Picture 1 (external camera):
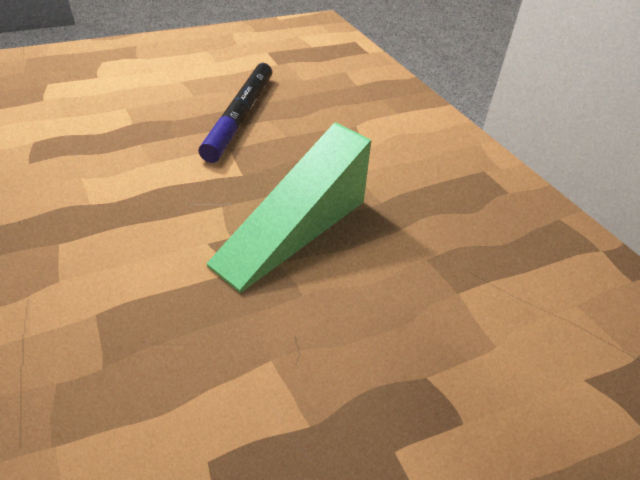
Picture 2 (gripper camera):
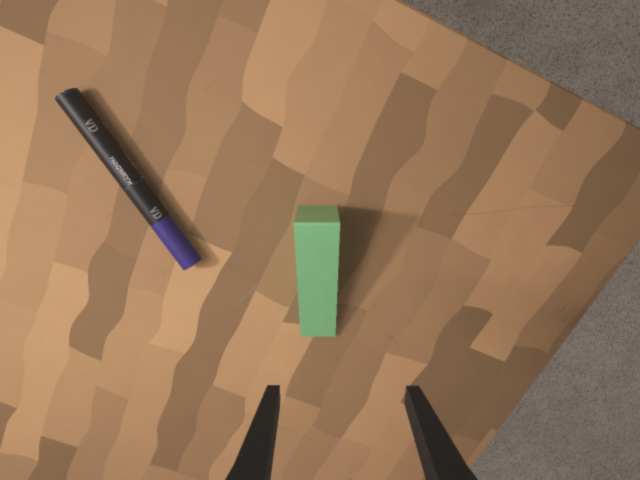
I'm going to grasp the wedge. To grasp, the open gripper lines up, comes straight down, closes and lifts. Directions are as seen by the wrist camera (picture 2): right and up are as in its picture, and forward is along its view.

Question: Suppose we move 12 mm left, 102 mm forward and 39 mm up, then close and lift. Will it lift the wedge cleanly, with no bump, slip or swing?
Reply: No.
